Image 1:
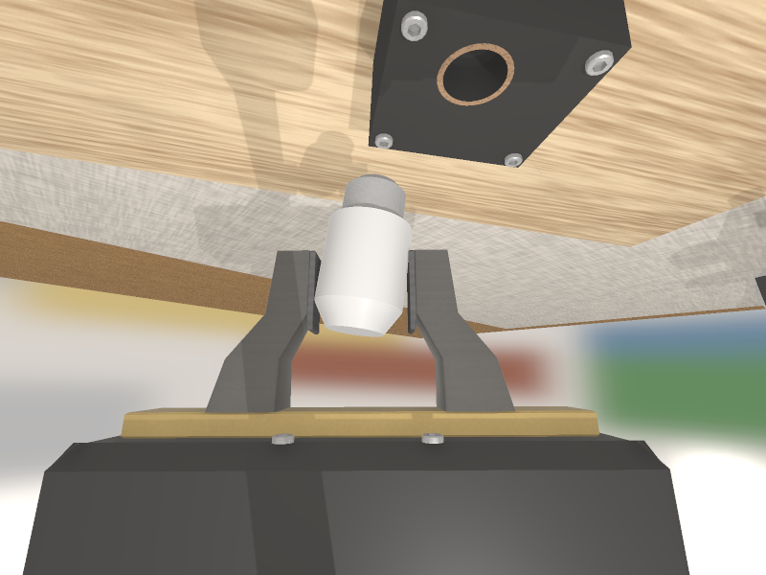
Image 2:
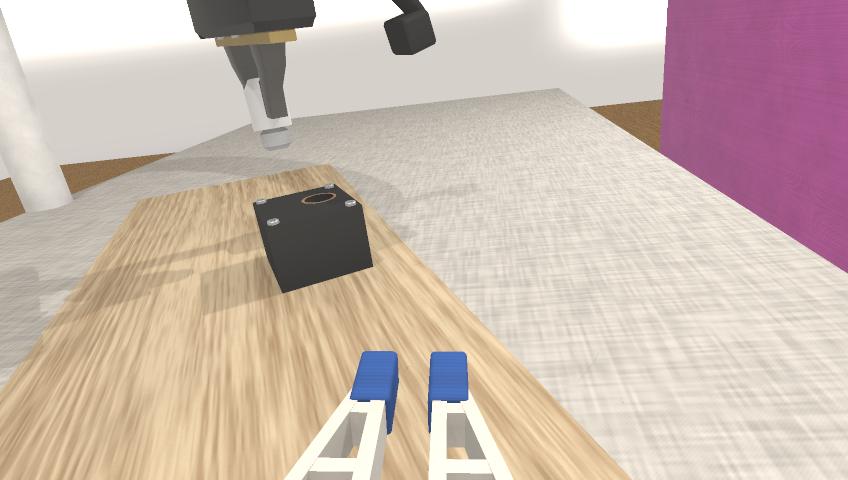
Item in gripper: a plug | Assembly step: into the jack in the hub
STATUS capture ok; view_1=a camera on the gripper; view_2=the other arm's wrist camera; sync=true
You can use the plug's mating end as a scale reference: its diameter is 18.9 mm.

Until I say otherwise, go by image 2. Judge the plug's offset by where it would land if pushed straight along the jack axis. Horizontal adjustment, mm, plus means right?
18.5 mm
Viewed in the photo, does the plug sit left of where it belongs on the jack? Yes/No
Yes
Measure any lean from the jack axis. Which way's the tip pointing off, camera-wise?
Toward the camera.
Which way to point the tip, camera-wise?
Away from the camera.
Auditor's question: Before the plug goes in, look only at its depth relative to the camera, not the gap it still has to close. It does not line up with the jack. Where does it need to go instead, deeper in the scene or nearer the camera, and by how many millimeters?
Nearer the camera, 24.1 mm
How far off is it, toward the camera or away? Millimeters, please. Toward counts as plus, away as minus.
-24.1 mm
